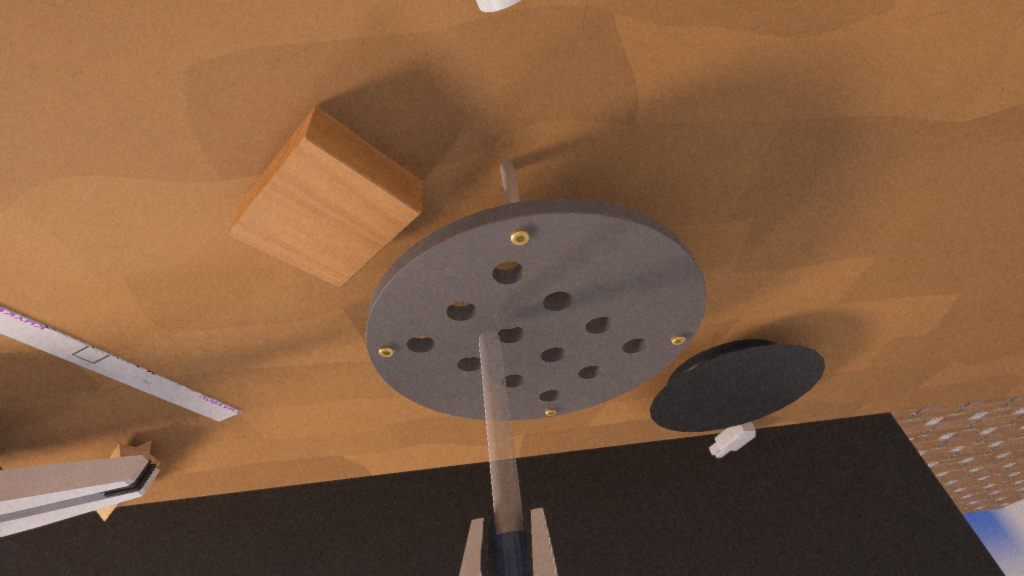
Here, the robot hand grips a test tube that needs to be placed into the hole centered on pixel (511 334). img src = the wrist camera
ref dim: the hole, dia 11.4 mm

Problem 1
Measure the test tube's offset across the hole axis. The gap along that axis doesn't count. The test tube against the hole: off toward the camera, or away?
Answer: toward the camera
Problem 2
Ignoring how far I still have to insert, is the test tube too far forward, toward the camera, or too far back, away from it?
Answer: It's too far forward.
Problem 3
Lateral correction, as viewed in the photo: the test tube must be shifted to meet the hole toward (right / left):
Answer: Right
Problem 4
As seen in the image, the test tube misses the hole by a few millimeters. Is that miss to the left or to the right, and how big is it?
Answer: To the left, 8.7 mm
